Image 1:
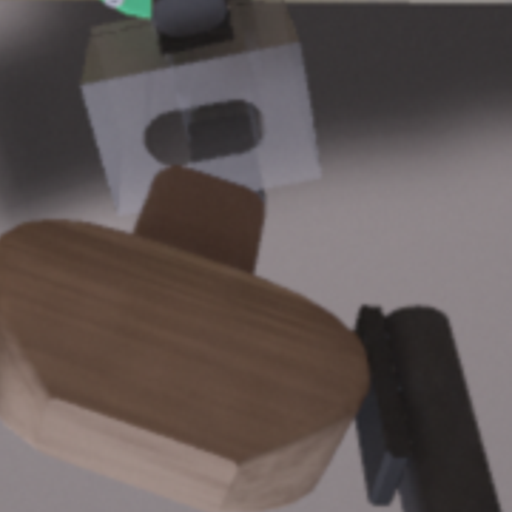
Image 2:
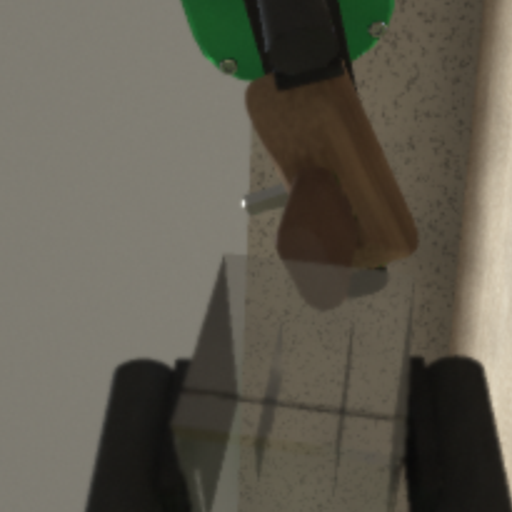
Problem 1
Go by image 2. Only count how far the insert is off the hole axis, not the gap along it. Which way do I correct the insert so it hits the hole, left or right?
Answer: right
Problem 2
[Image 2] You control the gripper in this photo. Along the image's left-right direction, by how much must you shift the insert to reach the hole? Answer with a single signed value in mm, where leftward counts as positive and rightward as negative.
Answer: -2.7 mm
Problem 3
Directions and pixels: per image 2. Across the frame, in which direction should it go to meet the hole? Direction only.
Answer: right
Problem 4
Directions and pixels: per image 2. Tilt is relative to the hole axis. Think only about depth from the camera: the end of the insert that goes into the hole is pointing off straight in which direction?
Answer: Toward the camera
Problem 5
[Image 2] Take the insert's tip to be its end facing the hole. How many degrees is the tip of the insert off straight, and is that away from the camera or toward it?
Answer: 12°, toward the camera
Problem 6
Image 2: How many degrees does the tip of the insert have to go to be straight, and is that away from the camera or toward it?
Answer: 12°, away from the camera
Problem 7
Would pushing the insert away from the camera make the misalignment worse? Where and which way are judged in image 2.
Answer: Yes
